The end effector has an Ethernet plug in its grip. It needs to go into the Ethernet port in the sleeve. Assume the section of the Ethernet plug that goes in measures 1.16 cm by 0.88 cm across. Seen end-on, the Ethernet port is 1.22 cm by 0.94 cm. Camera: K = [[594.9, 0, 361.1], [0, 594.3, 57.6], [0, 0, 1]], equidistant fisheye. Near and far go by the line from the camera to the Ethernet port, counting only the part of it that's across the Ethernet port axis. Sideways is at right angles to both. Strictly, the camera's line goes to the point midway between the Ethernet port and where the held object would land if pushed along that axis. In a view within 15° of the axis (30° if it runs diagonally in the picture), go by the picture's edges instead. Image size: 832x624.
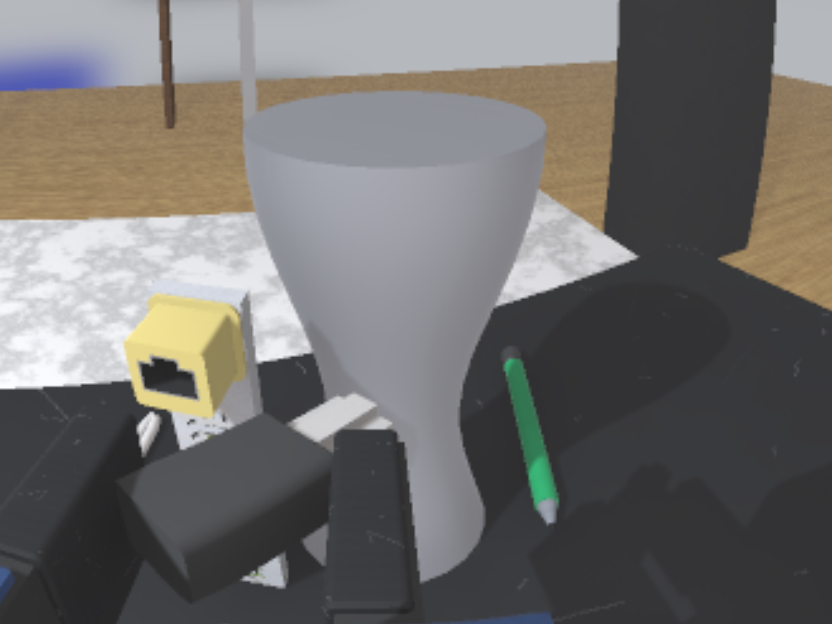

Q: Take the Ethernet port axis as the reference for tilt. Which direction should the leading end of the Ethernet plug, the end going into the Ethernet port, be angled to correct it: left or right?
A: left

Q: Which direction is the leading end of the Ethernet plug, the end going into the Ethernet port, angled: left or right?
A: right

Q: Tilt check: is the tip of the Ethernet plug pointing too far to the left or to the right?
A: right

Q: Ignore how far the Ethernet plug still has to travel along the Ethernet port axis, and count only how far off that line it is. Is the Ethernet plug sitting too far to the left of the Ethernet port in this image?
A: No

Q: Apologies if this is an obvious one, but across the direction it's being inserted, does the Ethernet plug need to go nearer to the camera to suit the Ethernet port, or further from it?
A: further

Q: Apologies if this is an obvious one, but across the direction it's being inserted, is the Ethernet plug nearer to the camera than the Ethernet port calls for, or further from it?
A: nearer

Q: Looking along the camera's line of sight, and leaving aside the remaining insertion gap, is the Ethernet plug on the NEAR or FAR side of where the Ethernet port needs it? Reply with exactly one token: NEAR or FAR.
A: NEAR
